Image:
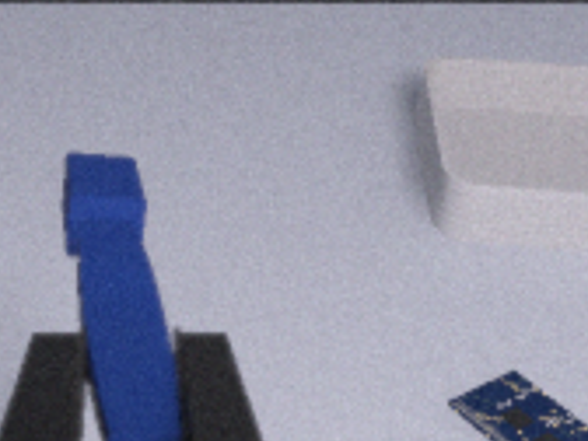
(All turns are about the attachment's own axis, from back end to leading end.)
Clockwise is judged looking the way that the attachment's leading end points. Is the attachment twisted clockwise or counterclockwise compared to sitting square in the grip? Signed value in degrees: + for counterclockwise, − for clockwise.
-6
